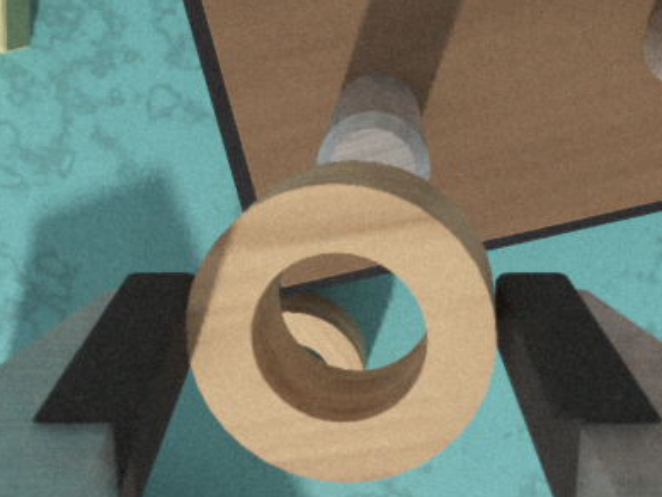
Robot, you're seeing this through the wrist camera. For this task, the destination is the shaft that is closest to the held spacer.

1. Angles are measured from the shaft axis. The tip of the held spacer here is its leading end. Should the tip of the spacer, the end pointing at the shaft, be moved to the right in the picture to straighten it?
No
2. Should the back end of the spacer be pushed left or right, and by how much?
Right, 5°
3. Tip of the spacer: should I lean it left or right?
Left.
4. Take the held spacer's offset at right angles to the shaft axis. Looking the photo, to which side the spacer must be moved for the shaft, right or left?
Right
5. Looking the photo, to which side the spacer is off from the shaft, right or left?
Left
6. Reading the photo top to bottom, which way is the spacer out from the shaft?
Toward the bottom
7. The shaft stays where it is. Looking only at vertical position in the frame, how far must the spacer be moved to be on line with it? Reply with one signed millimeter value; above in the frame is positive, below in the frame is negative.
+9 mm
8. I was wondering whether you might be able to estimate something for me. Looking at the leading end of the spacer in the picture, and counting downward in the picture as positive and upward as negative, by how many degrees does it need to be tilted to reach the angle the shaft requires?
-2°
